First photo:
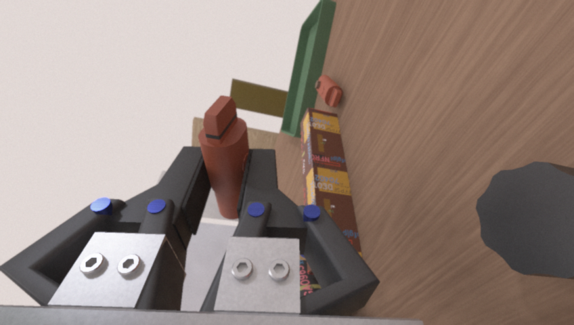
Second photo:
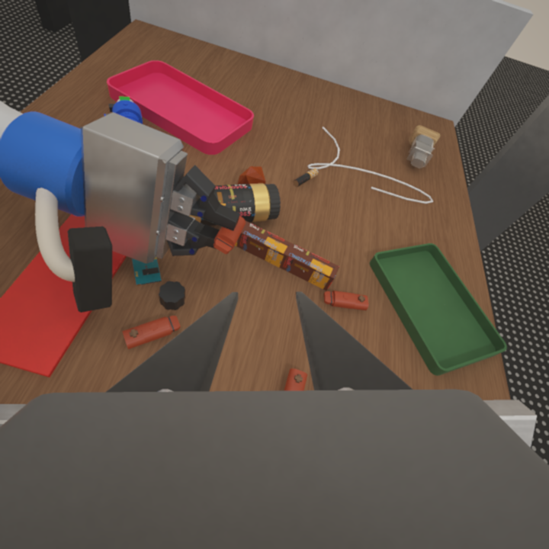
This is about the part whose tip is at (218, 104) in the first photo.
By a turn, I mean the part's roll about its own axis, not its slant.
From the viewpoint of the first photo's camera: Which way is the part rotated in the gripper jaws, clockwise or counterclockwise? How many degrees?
Clockwise, 13°

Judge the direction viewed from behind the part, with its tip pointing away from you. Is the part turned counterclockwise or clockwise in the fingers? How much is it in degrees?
Counterclockwise, 13°

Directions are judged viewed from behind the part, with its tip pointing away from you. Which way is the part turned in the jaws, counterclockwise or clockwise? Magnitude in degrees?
Counterclockwise, 13°

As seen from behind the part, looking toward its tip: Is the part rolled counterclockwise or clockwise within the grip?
Counterclockwise

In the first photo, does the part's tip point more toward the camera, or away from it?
Toward

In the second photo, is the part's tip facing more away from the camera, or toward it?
Toward
